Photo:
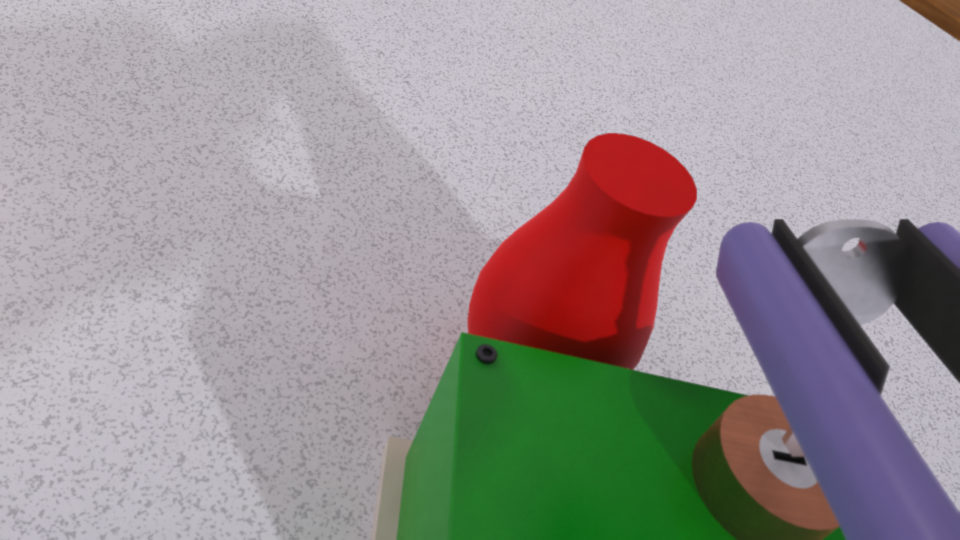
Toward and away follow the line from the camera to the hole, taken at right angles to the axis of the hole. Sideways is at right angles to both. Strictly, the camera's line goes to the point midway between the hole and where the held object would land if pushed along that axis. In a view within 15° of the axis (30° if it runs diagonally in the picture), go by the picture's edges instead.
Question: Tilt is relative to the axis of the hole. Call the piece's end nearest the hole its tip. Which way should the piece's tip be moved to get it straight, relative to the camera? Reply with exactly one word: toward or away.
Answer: toward
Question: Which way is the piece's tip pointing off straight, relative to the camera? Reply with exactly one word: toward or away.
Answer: away
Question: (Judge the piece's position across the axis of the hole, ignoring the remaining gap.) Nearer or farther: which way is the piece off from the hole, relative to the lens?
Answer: Farther
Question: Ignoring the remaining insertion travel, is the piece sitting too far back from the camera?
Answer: Yes.
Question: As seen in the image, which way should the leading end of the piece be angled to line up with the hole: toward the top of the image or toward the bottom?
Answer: top
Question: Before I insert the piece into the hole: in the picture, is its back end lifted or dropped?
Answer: Lifted
